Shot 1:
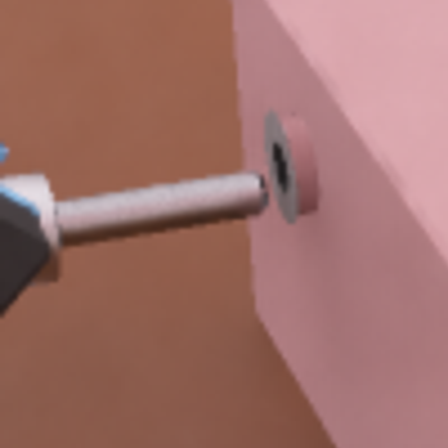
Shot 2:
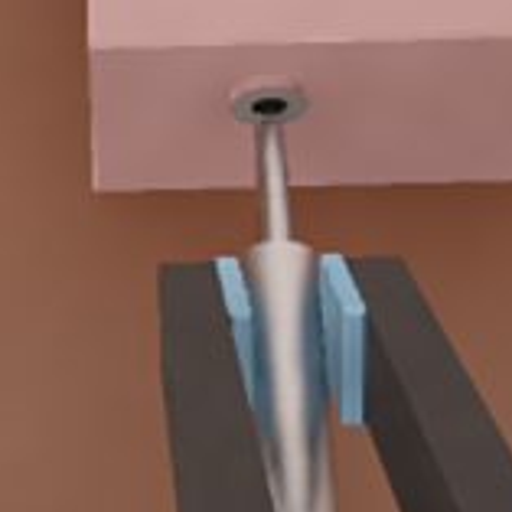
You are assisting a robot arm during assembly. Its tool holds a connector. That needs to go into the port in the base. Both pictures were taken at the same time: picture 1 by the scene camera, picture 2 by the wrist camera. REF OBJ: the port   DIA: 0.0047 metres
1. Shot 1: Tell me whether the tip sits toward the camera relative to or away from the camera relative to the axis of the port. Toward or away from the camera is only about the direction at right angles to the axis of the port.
away
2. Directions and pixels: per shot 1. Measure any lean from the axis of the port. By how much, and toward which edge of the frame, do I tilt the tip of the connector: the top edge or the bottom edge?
3° toward the top edge
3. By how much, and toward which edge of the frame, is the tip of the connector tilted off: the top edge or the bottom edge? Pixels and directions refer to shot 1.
3° toward the bottom edge
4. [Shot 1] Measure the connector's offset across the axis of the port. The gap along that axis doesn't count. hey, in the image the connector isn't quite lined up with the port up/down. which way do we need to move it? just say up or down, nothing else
up
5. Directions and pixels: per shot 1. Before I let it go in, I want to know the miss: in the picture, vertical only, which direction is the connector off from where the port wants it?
Down
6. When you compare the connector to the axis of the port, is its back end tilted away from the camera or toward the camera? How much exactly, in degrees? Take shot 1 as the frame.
away, 1 deg
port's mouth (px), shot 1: (281, 167)
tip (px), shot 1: (264, 192)
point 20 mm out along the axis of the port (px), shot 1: (44, 215)
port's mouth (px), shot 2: (269, 106)
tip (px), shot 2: (268, 125)
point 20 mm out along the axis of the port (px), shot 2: (286, 257)
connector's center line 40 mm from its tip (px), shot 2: (290, 450)
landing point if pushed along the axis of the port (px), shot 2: (267, 114)
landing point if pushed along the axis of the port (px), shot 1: (282, 188)
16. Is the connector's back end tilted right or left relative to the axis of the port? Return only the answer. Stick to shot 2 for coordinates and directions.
left
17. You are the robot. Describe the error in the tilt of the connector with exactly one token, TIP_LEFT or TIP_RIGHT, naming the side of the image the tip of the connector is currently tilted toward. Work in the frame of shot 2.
TIP_RIGHT
